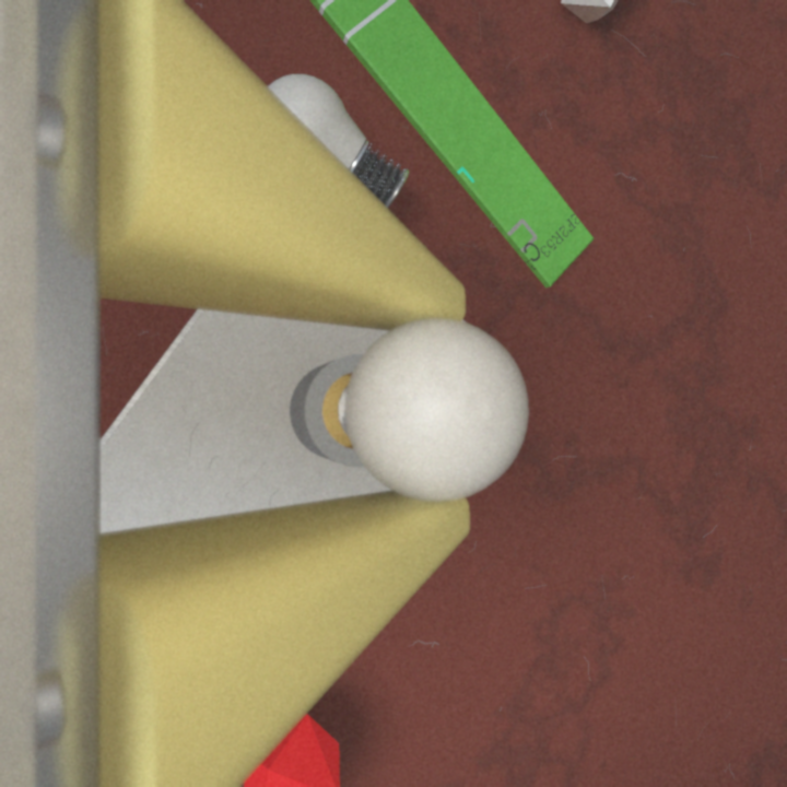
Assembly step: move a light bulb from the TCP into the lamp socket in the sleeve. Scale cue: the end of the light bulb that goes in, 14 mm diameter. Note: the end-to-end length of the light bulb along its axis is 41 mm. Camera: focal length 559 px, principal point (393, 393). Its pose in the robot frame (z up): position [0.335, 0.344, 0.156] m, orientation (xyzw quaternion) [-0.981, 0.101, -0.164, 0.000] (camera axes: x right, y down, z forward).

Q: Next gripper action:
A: It's lined up and straight, so slide it straight in.

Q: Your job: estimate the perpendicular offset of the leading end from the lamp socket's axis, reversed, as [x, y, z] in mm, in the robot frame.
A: [-0.3, 0.1, 0.0]

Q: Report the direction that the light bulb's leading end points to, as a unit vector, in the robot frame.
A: [0.00, 0.00, -1.00]

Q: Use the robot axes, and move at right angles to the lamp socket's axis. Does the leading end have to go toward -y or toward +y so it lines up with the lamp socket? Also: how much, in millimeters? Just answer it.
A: 0.1 mm +y
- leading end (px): (373, 410)
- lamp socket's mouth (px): (361, 410)
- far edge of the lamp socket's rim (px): (398, 409)
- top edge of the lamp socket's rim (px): (360, 371)
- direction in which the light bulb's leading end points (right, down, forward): [-0.32, 0.03, 0.95]
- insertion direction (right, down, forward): [-0.32, 0.03, 0.95]

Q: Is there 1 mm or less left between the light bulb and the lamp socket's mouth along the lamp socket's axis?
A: no
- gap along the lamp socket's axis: 6.9 mm
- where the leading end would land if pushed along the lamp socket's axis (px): (363, 410)
